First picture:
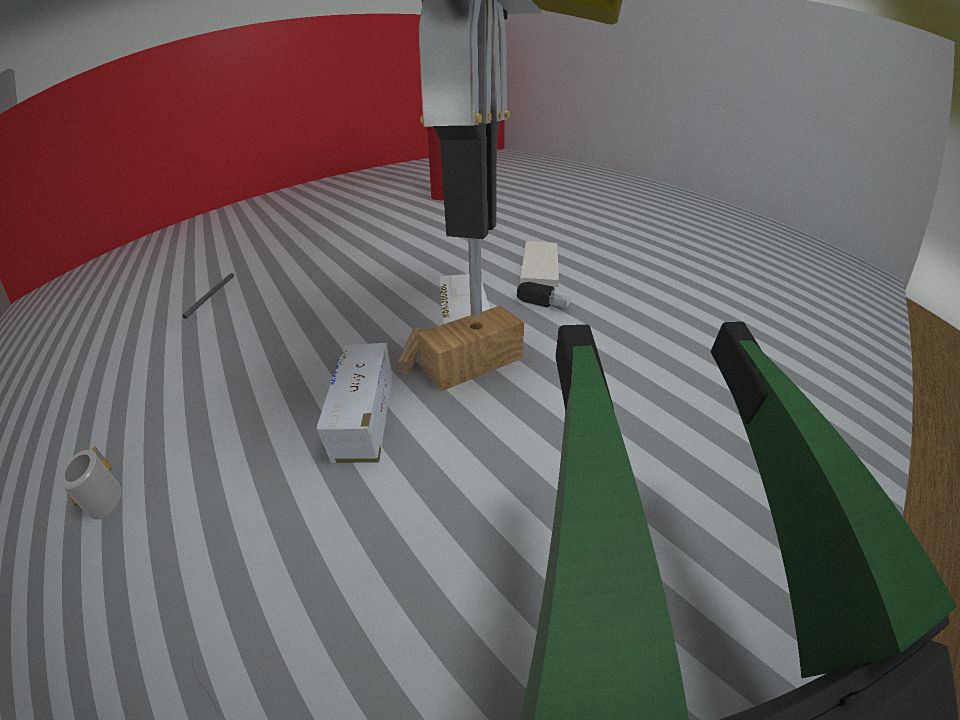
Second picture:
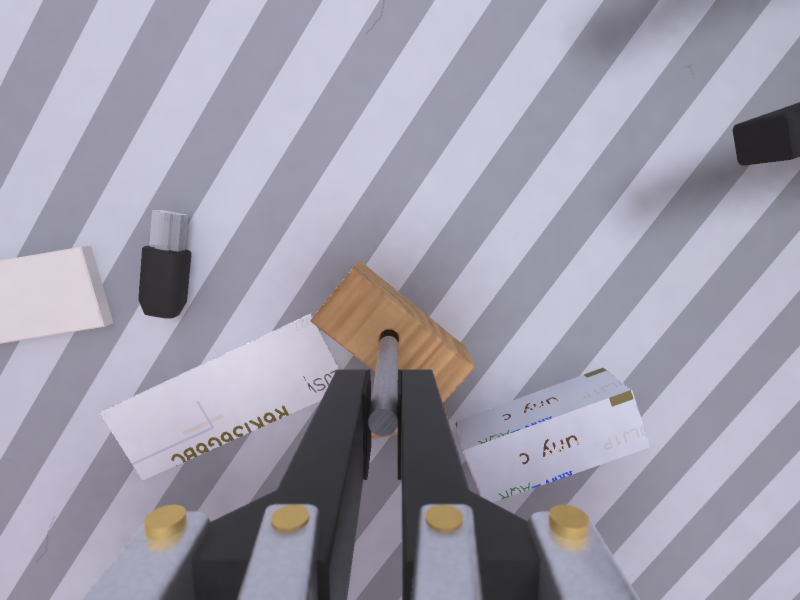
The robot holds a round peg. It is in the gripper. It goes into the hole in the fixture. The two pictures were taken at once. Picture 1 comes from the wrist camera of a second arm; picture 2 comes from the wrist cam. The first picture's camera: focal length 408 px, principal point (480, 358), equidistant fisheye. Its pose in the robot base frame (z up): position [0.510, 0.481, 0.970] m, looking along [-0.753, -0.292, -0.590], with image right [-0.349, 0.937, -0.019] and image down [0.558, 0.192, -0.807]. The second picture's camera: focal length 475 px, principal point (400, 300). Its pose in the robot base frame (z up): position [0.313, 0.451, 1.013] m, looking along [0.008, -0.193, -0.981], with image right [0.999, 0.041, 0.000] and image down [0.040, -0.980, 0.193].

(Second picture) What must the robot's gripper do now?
It's lined up and straight, so guide it straight in.
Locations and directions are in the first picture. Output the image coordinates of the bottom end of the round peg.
(476, 313)
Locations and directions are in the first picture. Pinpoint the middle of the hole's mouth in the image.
(476, 325)
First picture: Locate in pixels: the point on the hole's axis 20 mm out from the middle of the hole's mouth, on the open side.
(475, 296)
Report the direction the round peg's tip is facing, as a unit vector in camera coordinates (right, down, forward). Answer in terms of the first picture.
[0.02, 0.81, 0.59]
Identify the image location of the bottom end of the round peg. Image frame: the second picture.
(388, 345)
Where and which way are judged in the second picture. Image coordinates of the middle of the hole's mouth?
(389, 339)
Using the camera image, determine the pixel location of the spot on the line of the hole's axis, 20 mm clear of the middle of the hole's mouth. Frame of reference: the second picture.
(387, 355)
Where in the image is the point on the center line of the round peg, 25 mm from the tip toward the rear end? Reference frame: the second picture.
(387, 367)
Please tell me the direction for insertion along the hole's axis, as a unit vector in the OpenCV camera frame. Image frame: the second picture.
[0.00, -0.19, 0.98]
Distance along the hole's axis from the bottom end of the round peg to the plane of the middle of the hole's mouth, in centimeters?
0.84 cm
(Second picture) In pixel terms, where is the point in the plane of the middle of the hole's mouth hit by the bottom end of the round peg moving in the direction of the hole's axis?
(389, 338)
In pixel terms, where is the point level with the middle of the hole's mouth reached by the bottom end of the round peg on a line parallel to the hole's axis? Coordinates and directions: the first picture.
(476, 325)
